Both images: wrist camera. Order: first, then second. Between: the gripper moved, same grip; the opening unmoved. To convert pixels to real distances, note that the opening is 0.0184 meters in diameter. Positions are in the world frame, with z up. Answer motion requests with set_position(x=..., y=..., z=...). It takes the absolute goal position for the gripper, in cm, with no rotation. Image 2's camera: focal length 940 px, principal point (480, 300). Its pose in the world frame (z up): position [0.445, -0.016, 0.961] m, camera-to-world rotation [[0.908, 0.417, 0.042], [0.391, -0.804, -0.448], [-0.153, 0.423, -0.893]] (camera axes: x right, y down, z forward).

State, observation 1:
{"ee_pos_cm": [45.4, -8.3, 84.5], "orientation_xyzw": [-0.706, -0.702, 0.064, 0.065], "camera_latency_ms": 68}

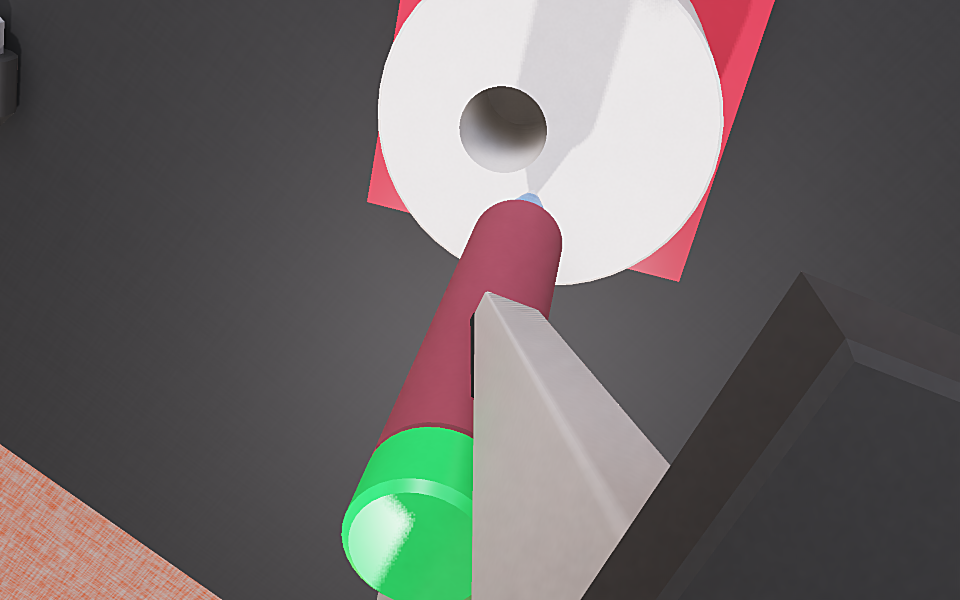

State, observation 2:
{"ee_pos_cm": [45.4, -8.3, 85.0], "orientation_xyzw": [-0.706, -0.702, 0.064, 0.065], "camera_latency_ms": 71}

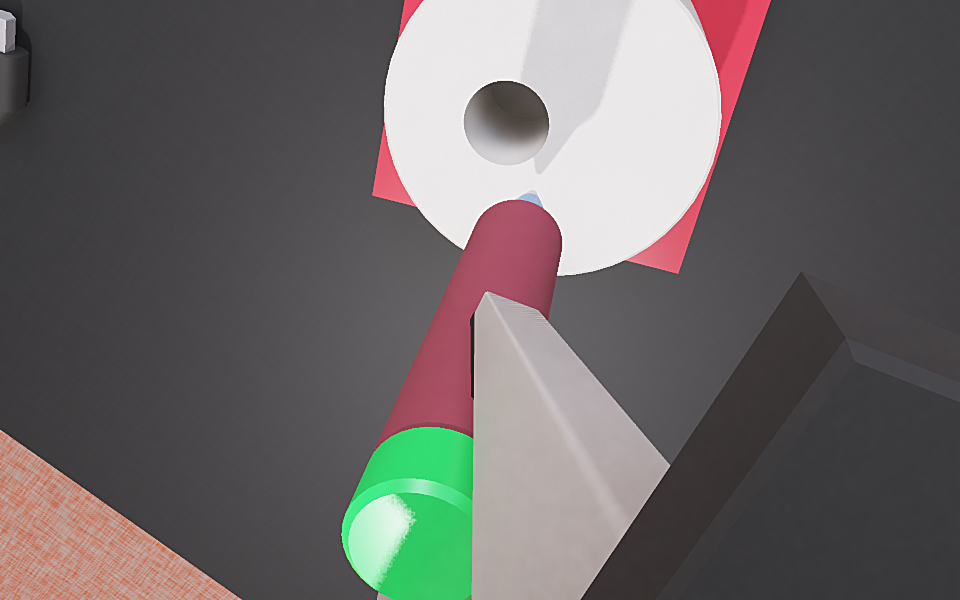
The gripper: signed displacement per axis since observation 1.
[0.0, 0.0, 0.5]
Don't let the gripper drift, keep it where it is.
set_position(x=45.4, y=-8.3, z=85.0)
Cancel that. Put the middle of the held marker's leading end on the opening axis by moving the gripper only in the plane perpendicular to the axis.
set_position(x=44.3, y=-7.3, z=85.0)
